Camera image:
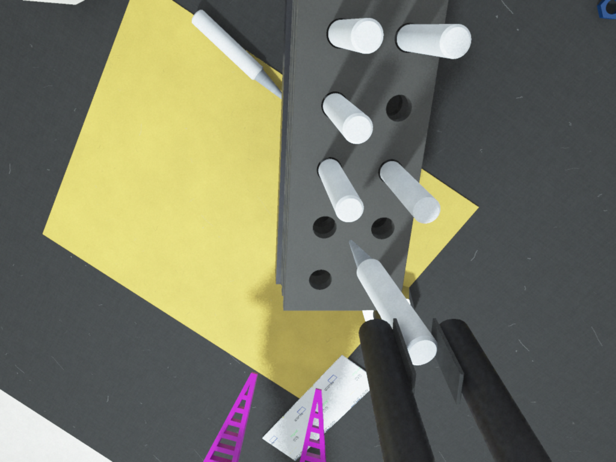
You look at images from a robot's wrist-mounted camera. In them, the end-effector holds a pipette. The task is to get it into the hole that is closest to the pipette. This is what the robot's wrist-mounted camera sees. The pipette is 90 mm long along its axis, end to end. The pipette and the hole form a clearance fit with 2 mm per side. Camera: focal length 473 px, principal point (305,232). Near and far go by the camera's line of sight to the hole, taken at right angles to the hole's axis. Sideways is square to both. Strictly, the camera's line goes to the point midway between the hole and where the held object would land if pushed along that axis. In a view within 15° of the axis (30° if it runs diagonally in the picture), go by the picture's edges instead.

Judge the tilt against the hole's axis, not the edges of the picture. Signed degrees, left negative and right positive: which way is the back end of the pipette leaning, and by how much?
+4°

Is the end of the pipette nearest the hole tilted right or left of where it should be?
left

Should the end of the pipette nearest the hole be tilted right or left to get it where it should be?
right

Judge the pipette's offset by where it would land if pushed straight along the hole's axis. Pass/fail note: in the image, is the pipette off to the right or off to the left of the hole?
Off to the right

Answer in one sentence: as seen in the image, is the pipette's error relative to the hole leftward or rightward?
Its error is rightward.
